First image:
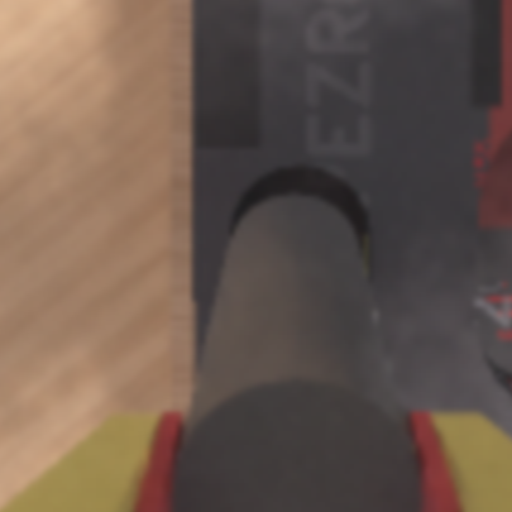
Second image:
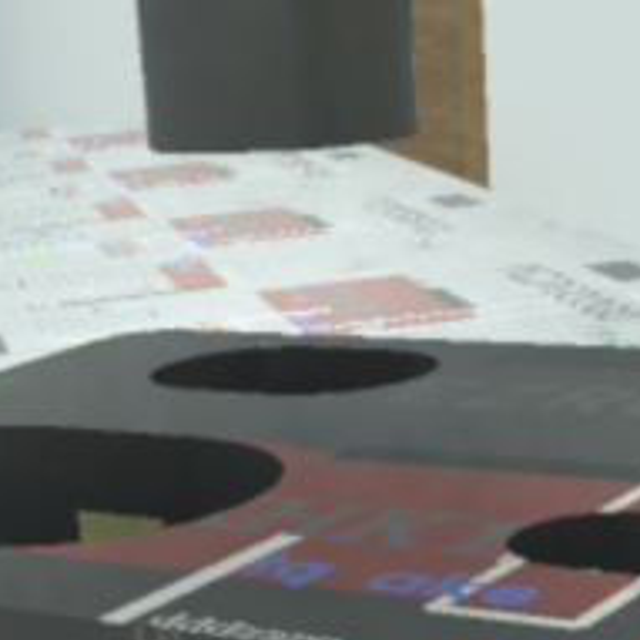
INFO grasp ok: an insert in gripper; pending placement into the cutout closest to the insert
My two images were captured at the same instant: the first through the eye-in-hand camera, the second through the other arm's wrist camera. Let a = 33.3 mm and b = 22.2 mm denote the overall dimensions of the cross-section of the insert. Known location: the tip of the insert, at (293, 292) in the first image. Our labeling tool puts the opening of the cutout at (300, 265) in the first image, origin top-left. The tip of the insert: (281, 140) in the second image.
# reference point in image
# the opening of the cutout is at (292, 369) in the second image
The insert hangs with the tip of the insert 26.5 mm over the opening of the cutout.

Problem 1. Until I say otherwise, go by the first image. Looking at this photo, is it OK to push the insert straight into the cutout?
Yes. It's lined up and straight, so guide it straight in.
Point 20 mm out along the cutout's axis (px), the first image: (301, 285)
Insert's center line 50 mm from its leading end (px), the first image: (294, 362)
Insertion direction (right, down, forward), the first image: [0.00, 0.00, 1.00]
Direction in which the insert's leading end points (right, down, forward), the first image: [0.00, 0.00, 1.00]
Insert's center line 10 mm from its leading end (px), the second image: (275, 50)
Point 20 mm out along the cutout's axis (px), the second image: (280, 199)
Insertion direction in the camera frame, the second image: [0.09, 0.92, 0.37]
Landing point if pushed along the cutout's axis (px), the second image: (297, 367)
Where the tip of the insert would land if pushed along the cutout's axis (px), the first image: (293, 265)
